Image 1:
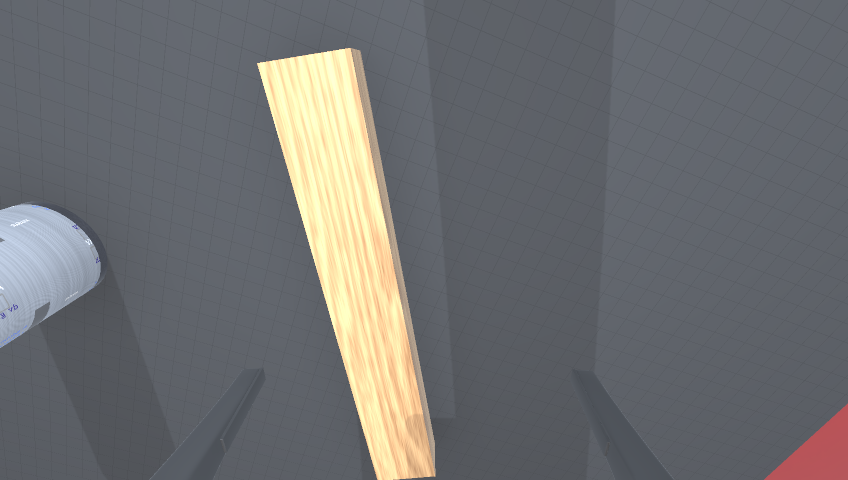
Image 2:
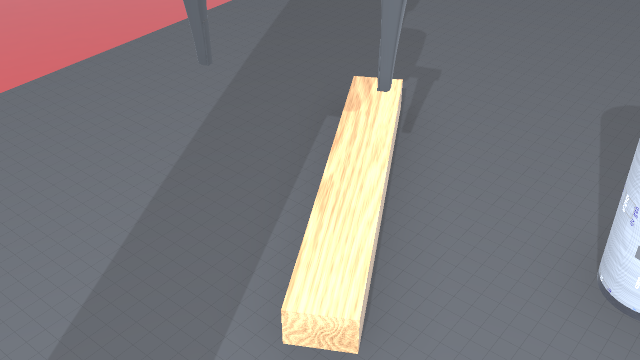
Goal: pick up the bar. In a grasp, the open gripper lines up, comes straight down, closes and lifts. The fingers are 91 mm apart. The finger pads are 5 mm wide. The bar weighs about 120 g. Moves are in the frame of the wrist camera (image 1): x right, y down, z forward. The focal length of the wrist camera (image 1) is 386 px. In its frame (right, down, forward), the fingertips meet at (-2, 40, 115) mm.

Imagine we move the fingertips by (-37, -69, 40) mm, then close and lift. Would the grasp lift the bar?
No

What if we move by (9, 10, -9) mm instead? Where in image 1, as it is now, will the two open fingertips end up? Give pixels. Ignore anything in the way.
(284, 422) and (618, 424)

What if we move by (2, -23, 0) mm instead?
(270, 297) and (576, 297)

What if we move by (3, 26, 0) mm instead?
(275, 458) and (581, 461)

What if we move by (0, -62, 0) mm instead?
(264, 164) and (571, 163)

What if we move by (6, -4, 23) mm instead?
(307, 339) and (563, 339)

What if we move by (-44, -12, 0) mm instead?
(117, 332) and (421, 333)

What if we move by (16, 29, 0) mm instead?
(318, 470) and (625, 473)
